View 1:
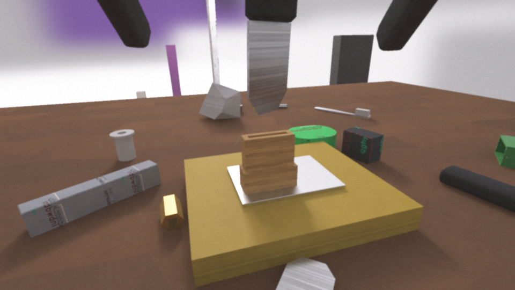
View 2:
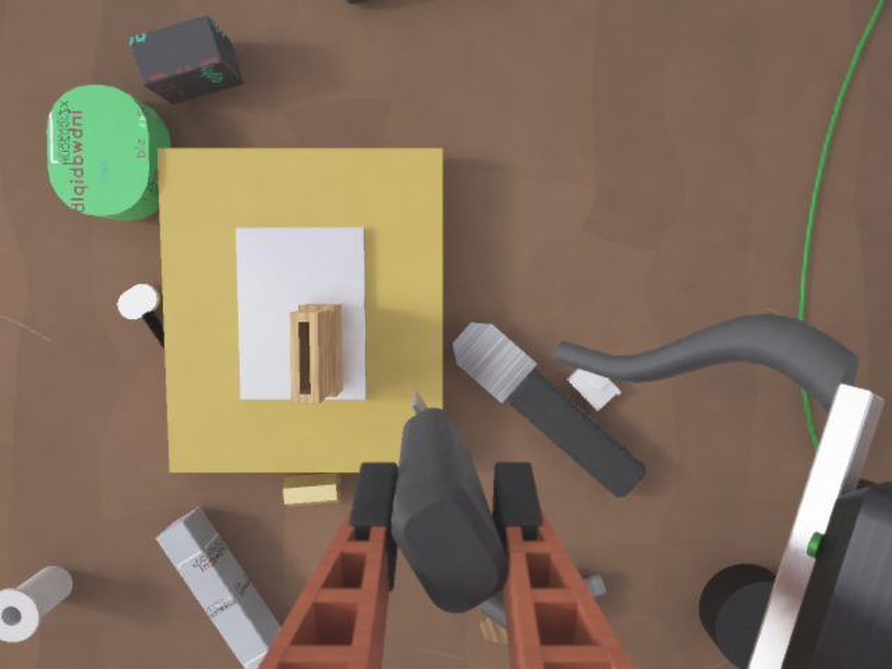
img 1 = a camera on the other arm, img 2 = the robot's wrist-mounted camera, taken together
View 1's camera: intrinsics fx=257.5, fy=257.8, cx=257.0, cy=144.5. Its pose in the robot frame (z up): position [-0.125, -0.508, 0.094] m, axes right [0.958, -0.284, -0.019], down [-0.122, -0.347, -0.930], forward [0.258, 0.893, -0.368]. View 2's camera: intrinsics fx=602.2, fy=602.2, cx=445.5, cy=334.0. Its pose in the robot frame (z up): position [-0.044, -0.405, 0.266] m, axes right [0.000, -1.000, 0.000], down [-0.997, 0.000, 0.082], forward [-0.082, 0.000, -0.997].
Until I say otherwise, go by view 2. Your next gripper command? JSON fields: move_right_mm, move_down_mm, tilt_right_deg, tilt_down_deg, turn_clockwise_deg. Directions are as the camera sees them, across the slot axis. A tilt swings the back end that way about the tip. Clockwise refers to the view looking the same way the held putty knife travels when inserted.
{"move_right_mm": -50.1, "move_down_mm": -17.0, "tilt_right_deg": -3, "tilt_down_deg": 2, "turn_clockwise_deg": 30}
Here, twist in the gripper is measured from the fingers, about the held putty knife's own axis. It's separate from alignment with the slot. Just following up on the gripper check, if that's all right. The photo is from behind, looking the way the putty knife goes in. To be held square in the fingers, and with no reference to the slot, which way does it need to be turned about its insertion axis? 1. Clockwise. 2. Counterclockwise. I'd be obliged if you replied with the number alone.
1
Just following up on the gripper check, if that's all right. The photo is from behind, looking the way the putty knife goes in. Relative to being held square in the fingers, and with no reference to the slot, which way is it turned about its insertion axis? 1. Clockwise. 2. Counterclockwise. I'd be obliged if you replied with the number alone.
2
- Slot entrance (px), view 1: (267, 134)
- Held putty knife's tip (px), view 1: (267, 112)
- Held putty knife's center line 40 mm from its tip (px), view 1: (271, 11)
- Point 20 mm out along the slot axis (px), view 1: (267, 105)
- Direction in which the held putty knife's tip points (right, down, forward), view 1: [-0.02, 0.92, 0.40]
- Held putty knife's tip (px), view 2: (433, 418)
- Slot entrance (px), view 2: (304, 358)
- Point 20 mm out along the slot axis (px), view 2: (291, 365)
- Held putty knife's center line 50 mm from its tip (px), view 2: (438, 456)
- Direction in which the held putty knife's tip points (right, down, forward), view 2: [-0.05, -0.05, 1.00]
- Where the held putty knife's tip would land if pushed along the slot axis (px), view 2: (435, 401)
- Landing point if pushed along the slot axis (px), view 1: (267, 170)
